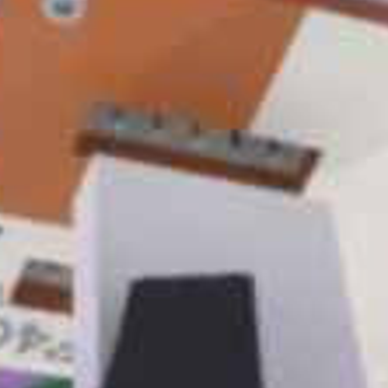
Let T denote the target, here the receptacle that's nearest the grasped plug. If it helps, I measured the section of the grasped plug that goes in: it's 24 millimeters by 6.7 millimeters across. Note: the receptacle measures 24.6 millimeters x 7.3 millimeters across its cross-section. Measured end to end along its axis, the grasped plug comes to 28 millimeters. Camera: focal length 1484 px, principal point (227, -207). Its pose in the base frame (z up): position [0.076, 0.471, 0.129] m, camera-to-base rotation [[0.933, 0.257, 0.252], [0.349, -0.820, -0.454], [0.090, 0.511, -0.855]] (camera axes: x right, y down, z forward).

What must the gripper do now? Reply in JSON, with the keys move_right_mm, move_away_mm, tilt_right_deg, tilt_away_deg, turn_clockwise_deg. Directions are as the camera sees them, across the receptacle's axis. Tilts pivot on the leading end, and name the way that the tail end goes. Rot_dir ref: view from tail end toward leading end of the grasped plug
{"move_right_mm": 0.1, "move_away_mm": 0.1, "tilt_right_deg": 0, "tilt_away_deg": 0, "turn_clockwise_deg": 0}

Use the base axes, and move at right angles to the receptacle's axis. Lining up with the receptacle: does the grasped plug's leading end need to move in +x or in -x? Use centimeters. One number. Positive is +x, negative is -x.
0.01

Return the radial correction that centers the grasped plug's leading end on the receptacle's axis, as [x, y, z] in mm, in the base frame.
[0.1, 0.0, 0.0]

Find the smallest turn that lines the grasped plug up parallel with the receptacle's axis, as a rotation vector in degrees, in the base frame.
[0, 0, 0]
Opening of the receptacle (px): (198, 152)
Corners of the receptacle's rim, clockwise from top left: (92, 100), (325, 150), (298, 200), (70, 154)
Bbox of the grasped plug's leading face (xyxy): [72, 151, 329, 246]
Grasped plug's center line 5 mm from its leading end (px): (206, 240)
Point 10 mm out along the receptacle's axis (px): (206, 228)
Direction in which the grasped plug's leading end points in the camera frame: [-0.09, -0.51, 0.85]
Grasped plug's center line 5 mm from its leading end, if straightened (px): (206, 240)
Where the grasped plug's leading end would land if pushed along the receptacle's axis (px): (197, 152)
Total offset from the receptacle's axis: 0.01 cm
